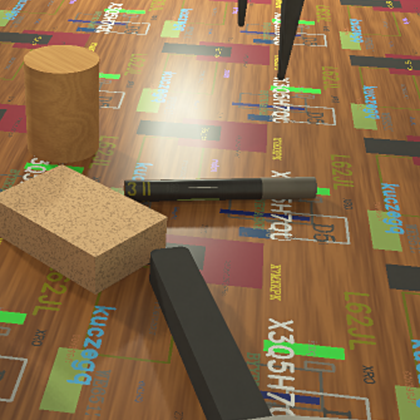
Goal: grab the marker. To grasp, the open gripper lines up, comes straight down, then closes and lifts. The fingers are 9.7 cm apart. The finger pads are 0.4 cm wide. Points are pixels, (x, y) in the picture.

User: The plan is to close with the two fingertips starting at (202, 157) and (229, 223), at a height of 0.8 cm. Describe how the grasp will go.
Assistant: It's held firmly, and lifts cleanly.
